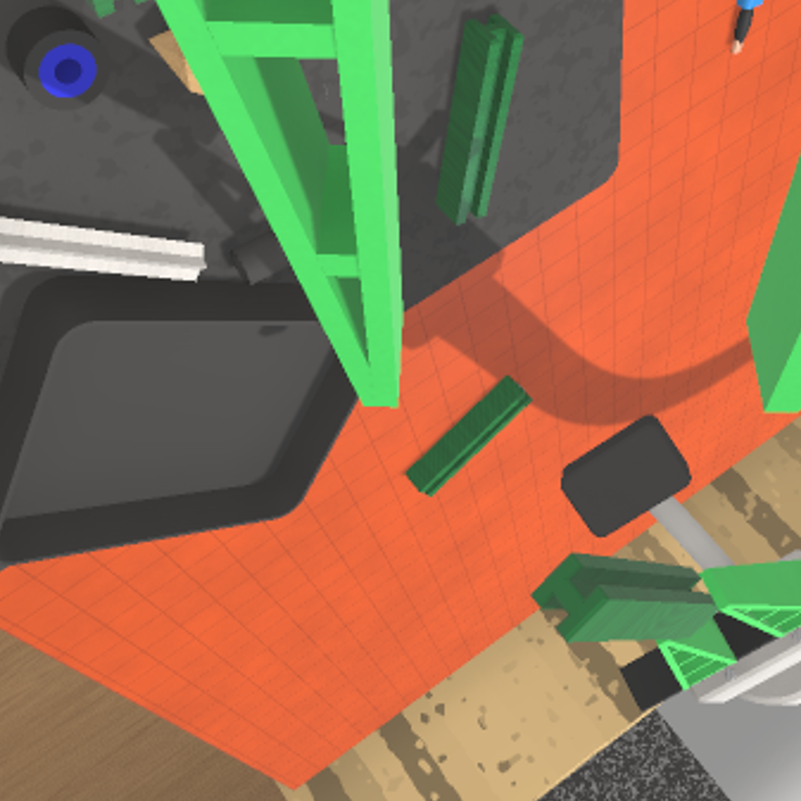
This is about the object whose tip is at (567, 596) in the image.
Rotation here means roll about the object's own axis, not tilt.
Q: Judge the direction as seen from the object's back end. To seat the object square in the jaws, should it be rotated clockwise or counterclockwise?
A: Counterclockwise
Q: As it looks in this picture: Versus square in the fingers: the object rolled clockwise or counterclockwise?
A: Counterclockwise
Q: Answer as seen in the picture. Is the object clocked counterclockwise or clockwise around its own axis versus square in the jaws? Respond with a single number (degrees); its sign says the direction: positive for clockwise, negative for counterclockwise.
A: -12
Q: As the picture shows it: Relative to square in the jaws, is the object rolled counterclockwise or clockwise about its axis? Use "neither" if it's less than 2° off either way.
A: Counterclockwise
